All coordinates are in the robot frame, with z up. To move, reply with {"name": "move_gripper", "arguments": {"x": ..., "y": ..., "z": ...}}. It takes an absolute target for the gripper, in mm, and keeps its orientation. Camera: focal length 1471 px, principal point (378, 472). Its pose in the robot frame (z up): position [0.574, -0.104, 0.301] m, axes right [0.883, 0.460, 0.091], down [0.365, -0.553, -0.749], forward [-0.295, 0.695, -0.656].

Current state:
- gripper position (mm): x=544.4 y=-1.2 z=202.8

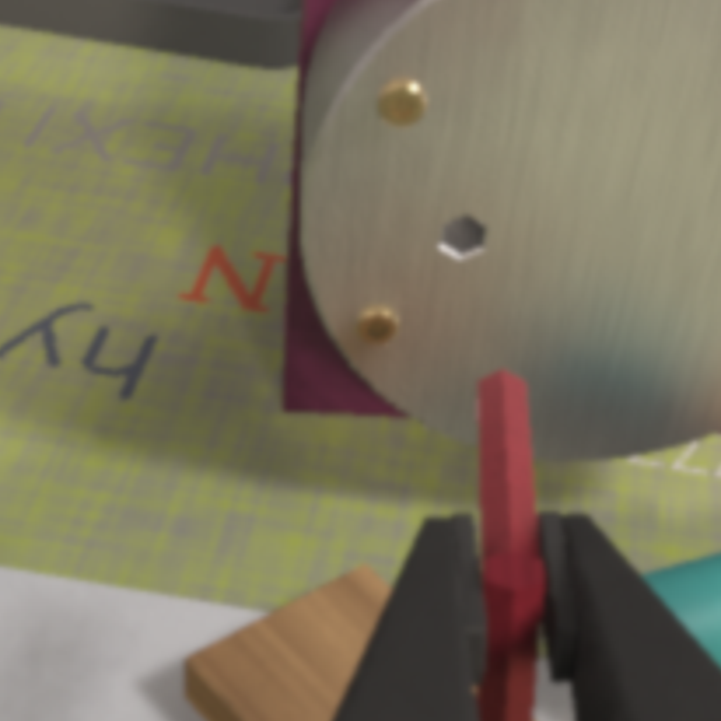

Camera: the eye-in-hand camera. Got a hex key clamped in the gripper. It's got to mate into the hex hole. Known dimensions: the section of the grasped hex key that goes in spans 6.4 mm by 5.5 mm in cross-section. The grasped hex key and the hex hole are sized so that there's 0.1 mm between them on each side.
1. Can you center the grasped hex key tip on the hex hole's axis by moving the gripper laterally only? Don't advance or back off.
{"name": "move_gripper", "arguments": {"x": 544.3, "y": -1.3, "z": 196.1}}
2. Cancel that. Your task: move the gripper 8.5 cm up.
{"name": "move_gripper", "arguments": {"x": 544.4, "y": -1.2, "z": 287.8}}
